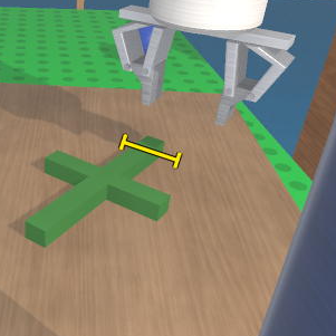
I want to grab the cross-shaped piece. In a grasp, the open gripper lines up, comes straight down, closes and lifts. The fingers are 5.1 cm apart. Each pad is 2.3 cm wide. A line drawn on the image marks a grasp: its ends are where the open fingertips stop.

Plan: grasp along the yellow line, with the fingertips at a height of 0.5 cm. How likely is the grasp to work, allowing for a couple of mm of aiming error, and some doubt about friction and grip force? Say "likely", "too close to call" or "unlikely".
likely
